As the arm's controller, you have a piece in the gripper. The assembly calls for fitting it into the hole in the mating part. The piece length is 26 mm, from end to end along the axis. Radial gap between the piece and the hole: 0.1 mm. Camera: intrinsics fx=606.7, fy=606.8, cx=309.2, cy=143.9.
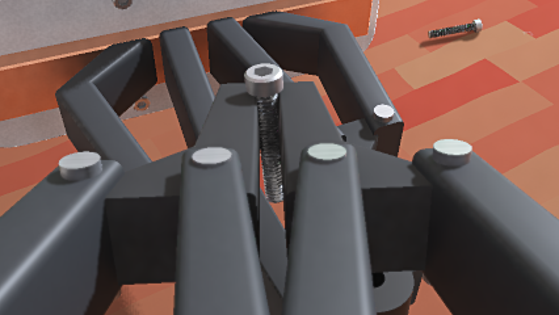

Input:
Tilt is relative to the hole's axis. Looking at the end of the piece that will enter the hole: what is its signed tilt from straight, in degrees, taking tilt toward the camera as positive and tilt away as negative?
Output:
4°
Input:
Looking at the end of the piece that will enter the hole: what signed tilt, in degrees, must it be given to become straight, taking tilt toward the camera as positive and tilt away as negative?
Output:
-4°
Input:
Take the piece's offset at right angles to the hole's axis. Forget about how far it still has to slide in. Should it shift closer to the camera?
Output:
Yes
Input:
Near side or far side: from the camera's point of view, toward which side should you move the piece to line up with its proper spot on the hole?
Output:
Near side
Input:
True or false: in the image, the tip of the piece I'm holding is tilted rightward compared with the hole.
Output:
True
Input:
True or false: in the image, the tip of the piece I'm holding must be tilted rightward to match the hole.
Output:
False
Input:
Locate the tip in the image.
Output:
[275, 196]
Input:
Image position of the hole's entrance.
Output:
[372, 277]
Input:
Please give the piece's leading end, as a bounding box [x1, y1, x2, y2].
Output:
[265, 190, 286, 203]
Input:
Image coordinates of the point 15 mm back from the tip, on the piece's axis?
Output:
[269, 129]
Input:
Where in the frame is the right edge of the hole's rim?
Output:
[385, 277]
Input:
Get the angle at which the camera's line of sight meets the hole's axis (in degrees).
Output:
39
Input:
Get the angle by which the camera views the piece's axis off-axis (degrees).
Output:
51
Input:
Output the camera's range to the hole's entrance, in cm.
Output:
10.2 cm
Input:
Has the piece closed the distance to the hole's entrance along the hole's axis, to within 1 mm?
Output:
Yes
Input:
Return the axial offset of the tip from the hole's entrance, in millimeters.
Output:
0.3
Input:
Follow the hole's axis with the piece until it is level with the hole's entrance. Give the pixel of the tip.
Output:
[275, 198]
